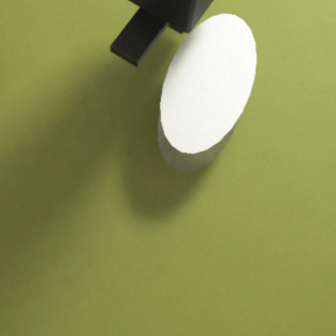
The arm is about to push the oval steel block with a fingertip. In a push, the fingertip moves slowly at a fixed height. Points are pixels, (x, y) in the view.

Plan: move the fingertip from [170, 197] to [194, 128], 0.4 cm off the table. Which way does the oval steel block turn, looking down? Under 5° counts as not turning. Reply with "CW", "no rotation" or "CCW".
no rotation
